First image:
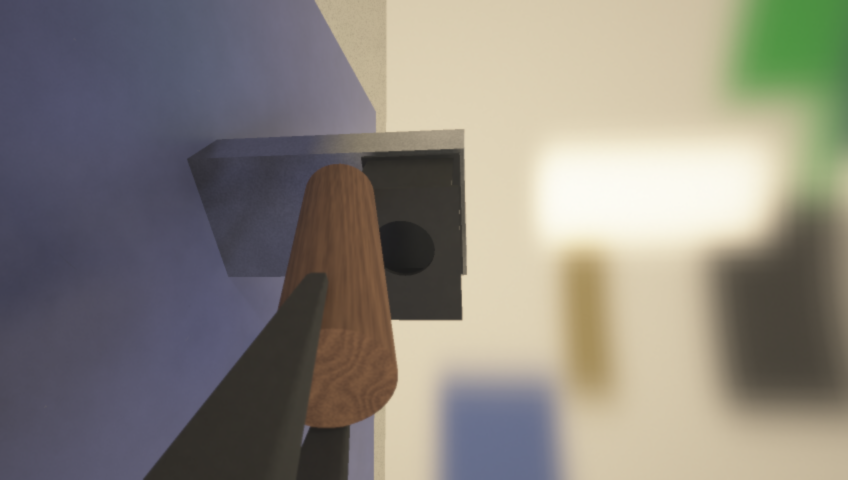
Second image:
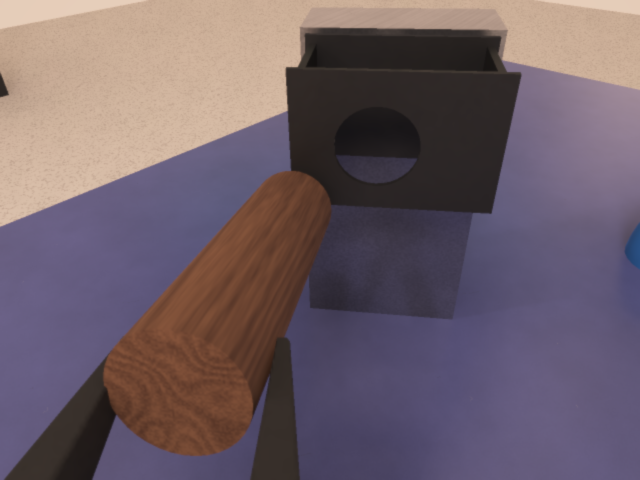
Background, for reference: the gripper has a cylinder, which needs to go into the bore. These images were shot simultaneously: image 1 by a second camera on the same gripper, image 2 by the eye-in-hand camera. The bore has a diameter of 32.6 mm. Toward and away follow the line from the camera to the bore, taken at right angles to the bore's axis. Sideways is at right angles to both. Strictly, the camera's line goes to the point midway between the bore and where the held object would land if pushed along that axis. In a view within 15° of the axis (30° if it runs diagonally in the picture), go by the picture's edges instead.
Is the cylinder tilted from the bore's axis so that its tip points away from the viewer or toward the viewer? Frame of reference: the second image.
Away

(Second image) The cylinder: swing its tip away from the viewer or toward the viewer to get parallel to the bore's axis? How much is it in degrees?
13° toward

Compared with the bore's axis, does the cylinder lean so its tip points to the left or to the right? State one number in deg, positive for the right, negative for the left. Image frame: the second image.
+4

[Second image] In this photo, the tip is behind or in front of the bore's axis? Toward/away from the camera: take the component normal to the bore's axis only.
Behind

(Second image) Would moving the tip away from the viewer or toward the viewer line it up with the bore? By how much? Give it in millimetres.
31.6 mm toward

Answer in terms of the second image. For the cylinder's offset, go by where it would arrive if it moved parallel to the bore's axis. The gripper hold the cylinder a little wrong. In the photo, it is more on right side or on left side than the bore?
Left side
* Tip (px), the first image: [339, 196]
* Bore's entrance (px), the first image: [402, 249]
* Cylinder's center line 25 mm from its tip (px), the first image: [338, 219]
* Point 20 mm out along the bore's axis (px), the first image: [397, 271]
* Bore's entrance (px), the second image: [376, 148]
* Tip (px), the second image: [292, 208]
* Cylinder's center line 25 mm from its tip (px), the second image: [278, 231]
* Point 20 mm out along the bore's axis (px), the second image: [374, 174]
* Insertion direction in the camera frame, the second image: [0.14, -0.59, 0.80]
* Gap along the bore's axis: 5.1 mm
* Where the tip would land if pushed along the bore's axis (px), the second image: [294, 202]
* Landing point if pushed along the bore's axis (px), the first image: [342, 192]

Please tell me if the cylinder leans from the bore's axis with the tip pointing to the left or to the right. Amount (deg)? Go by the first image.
11° left

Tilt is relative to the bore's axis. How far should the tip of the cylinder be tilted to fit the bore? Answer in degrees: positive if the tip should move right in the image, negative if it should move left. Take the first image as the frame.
+11°
